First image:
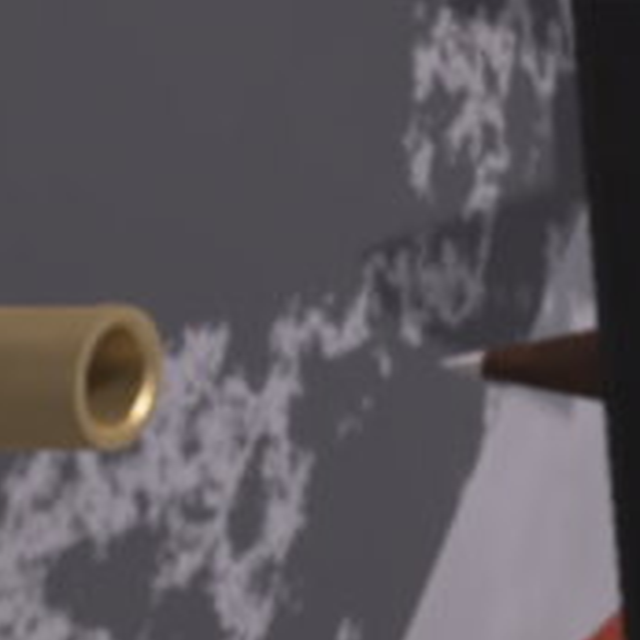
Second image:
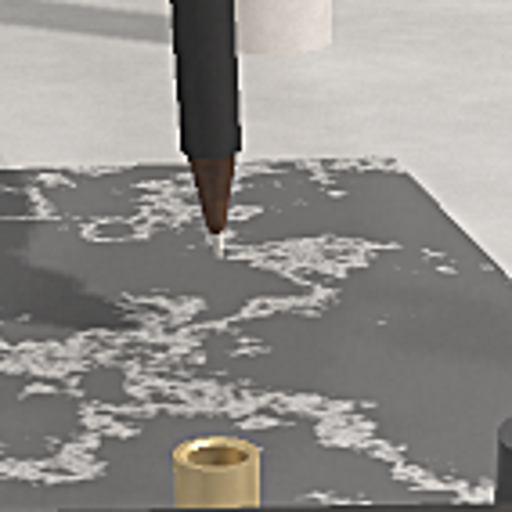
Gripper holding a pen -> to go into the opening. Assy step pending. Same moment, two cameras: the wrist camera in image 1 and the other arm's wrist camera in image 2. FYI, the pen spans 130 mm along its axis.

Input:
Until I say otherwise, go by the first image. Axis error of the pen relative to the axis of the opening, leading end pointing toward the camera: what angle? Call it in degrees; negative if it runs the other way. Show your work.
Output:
If it were straight, the pen would be seen about 68° from end-on
It's seen about 71° from end-on
Its tail end leans 71 - 68 = 3° away from the camera, so its leading end points toward the camera
So: 3
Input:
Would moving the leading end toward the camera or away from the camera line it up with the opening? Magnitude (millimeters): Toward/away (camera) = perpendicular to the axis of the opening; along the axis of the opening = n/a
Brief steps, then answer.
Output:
The first image: leading end at x=442, y=365, opening at x=121, y=377
The second image: leading end at x=218, y=257, opening at x=216, y=453
Let g be the gap along the axis, d the offset away from the first image's camera, and s the offset downward in the first image
s ≈ -0.9 mm
In the first image it looks 26.2 mm out along the axis: 0.85 g + 0.53 d = 26.2
In the second image it looks 29.0 mm out along the axis: 0.92 g - 0.31 d + 0.23 s = 29.0
Solving: g = 31.4 mm, d = -1.0 mm
So: away, 1.0 mm
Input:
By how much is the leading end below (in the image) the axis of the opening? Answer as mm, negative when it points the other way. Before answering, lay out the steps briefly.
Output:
Leading end at x=442, y=365, opening at x=121, y=377
Gap along the axis ≈ 31.4 mm
Pushed straight in, it lands at x=117, y=367
Its miss has a component of 10.2 px up in the image
Scale that way ≈ 10.71 px/mm
Offset = 10.2 / 10.71 = 1.0 mm
So: -1.0
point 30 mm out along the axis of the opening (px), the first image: x=430, y=375
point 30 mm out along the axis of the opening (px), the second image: x=210, y=266
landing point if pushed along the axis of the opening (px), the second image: x=224, y=452
